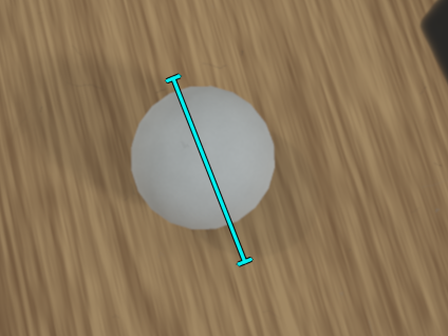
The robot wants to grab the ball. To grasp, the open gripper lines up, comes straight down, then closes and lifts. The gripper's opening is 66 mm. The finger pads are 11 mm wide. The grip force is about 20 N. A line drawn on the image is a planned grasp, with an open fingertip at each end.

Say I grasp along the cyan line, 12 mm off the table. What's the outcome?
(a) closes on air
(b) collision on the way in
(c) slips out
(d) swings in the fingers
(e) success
e
